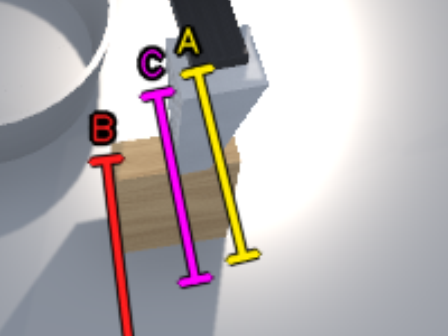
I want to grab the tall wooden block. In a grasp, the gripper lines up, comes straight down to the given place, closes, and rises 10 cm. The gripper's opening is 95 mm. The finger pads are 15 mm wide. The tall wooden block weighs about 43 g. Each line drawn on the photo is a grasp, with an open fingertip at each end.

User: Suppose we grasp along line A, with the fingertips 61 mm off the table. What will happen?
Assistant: It's held firmly, and lifts cleanly.
